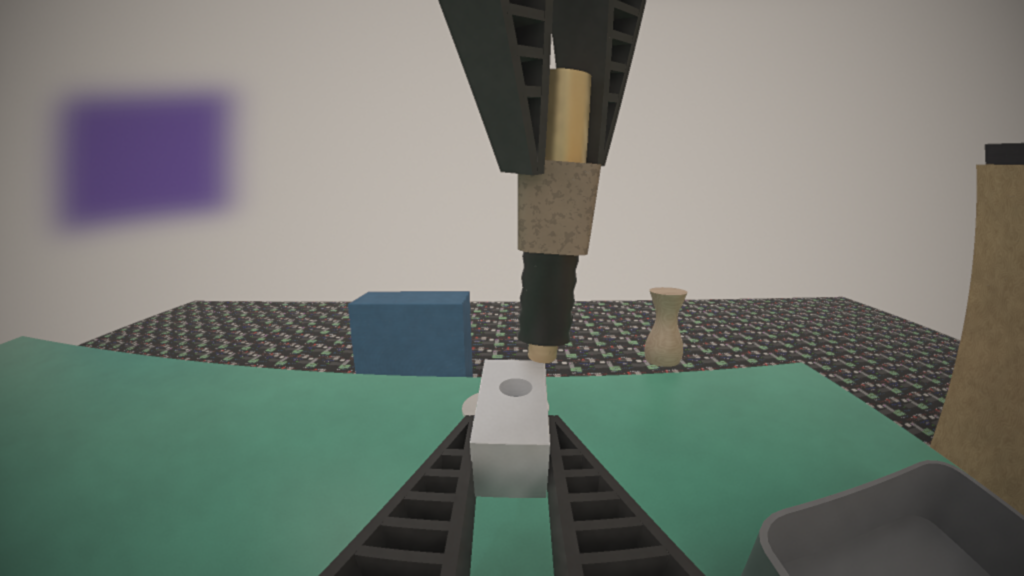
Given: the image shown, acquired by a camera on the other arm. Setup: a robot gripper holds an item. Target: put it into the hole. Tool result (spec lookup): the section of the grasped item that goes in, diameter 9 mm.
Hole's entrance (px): [515, 387]
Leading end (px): [542, 357]
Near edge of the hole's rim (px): [515, 396]
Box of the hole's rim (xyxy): [499, 378, 532, 396]
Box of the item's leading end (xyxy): [528, 351, 555, 363]
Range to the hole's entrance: 12.2 cm
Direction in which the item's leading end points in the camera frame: [-0.05, 0.95, 0.30]
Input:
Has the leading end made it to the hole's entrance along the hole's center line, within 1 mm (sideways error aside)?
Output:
Yes
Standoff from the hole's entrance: 0.7 mm
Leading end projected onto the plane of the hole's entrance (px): [542, 359]
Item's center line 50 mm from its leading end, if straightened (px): [546, 197]
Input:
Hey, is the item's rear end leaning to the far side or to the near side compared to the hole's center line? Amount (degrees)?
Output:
Far side, 3.2°
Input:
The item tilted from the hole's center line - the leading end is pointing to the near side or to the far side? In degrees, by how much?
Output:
Near side, 3.2°
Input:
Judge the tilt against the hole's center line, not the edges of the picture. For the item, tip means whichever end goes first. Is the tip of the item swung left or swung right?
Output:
It's swung left.
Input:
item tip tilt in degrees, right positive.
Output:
-3.1
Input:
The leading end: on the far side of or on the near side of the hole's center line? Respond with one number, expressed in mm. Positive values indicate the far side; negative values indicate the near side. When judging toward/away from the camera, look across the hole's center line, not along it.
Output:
16.3
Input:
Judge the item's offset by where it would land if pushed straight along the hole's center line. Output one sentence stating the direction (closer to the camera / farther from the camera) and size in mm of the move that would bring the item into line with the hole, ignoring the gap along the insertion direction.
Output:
Move it 16.3 mm closer to the camera.
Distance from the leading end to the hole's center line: 18.0 mm
